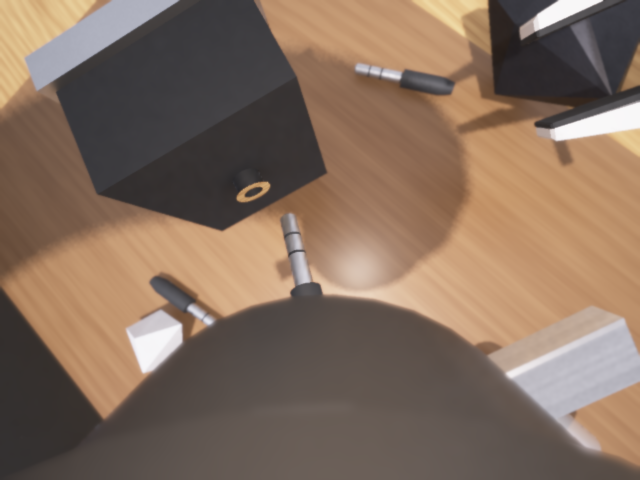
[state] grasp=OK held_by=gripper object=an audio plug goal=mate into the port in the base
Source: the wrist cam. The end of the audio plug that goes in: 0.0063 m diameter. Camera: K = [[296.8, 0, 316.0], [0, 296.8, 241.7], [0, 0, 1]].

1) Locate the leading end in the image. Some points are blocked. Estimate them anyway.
x=287, y=217

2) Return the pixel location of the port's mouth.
x=253, y=192

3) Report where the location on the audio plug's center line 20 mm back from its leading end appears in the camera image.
x=298, y=262

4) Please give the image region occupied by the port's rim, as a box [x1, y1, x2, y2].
[244, 186, 262, 197]

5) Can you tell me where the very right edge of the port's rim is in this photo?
x=262, y=187

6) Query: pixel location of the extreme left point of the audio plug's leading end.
x=282, y=218

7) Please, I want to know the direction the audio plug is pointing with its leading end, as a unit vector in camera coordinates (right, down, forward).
[-0.24, -0.83, 0.50]

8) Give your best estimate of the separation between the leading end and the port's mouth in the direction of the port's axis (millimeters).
11 mm

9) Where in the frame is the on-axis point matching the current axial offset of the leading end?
x=267, y=219

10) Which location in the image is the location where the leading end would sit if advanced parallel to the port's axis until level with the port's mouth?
x=274, y=192

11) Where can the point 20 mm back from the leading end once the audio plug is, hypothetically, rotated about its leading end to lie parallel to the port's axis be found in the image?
x=311, y=264

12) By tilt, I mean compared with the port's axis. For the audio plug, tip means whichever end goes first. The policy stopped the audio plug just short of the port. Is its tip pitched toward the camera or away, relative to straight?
Its tip is pitched away from the camera.

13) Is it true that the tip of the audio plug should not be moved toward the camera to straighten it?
No

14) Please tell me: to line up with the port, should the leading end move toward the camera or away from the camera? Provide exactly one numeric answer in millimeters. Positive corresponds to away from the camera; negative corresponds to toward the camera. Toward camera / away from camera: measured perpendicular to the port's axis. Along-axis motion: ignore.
-9

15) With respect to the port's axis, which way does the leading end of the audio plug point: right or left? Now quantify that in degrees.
Right, 11°

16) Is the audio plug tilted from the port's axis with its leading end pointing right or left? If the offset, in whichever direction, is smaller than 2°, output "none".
Right
